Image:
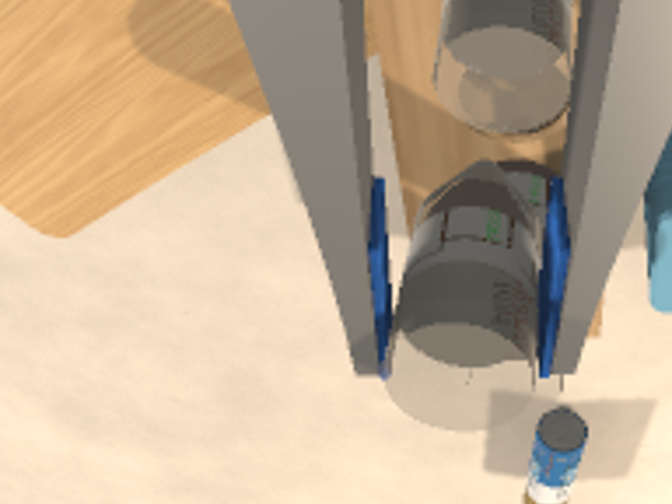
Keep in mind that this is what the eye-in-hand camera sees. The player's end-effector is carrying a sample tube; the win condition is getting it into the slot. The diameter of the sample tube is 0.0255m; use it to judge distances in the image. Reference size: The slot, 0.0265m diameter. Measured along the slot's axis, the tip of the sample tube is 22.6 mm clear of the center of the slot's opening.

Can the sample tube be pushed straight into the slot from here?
Not yet. Swing the sample tube's back end 13.1 deg away from the viewer, pivoting on its leading end. Shift the sample tube 5.5 mm to the right and 2.5 mm toward the viewer. Then guide it straight in.
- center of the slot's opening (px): [514, 97]
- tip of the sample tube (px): [485, 171]
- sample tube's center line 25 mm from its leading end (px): [476, 238]
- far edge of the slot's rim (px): [511, 137]
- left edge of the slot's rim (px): [458, 93]
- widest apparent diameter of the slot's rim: 113 px
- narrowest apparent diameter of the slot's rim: 84 px
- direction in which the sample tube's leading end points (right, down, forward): [0.08, -0.65, 0.76]
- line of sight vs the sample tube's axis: 32.5 deg
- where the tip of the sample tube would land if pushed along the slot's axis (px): [490, 103]
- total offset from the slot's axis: 6.0 mm
